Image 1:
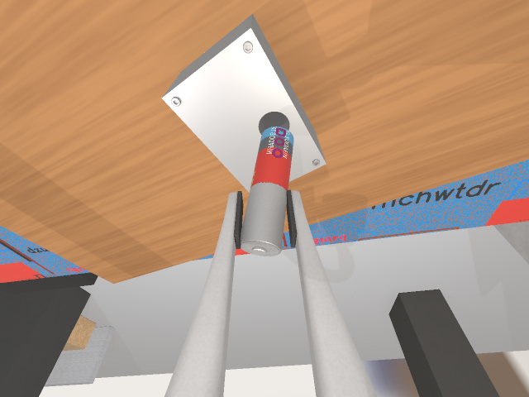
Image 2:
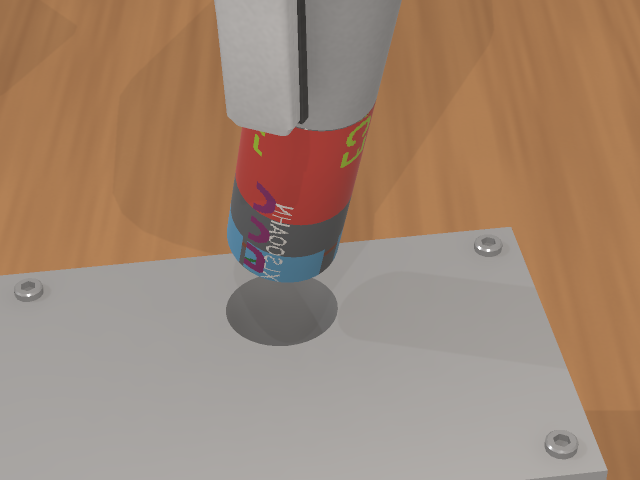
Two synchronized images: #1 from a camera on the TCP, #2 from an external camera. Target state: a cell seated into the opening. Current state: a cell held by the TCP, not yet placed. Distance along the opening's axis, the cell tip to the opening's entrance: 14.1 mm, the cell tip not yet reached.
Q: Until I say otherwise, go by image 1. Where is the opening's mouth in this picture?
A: (274, 126)

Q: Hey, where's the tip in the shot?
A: (277, 138)

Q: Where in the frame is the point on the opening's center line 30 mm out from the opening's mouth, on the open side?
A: (276, 154)

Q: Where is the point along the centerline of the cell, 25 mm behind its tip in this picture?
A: (271, 174)

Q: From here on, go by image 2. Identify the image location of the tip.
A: (282, 237)

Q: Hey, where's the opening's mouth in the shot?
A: (281, 308)

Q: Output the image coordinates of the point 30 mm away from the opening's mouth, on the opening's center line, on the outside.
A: (275, 161)

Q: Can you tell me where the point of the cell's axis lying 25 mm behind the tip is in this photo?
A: (303, 136)

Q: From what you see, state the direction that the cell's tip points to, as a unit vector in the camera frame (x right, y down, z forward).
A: [-0.14, 0.60, 0.79]

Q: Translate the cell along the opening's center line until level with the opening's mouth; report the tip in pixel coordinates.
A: (285, 303)

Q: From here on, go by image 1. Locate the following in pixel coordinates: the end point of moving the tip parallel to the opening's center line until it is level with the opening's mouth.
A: (276, 126)

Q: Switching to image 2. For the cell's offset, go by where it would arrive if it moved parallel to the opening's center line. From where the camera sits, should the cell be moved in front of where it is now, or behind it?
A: in front

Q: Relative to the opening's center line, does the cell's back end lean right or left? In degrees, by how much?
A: 8.4° right

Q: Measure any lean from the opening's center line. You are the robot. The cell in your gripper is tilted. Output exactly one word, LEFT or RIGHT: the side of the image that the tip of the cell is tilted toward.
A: LEFT

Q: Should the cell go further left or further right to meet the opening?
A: left

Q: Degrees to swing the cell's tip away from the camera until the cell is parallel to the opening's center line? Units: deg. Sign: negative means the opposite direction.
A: -15.3

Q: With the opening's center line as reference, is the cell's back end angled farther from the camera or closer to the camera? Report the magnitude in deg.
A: 15.3° closer

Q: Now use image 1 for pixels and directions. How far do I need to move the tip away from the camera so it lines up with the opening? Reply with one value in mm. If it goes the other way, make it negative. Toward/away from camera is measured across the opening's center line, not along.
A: -0.2

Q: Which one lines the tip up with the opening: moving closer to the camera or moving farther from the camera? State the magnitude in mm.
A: 0.2 mm closer
